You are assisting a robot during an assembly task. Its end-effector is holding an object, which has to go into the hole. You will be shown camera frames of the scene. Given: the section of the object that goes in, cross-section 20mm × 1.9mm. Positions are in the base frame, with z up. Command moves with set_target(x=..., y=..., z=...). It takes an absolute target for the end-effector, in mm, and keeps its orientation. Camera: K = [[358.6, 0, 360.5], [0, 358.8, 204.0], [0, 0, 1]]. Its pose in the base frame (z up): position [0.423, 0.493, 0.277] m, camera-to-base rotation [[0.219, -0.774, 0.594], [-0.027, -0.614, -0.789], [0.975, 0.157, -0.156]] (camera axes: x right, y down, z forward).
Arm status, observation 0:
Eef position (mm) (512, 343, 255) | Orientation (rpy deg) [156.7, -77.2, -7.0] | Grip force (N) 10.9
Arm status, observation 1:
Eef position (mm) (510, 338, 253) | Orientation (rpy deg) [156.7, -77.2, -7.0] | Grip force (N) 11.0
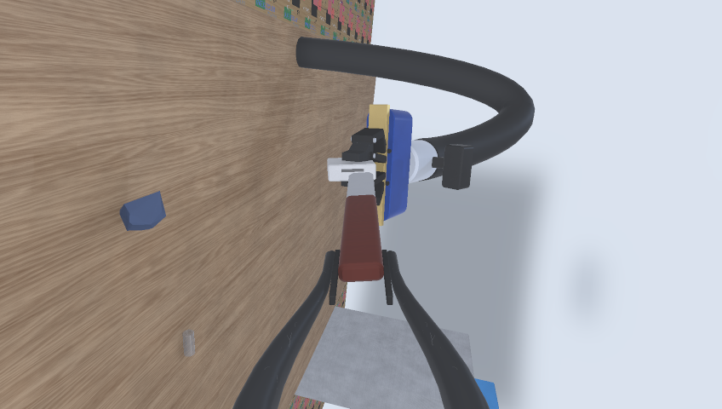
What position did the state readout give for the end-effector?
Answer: (510, 338, 253)

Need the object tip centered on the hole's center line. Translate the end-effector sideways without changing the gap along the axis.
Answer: set_target(x=507, y=335, z=249)

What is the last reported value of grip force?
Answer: 11.0 N

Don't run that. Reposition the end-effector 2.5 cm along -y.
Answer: set_target(x=510, y=313, z=253)

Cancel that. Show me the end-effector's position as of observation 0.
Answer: (512, 343, 255)
